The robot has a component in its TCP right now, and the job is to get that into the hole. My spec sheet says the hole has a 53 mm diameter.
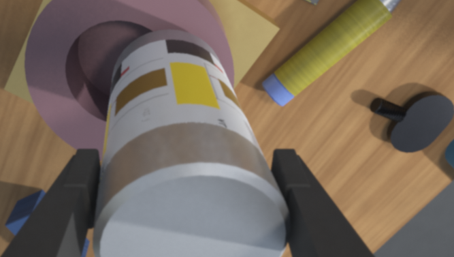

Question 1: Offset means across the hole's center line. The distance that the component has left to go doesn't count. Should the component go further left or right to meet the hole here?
left
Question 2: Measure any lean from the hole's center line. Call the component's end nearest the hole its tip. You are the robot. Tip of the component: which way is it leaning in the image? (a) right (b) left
b
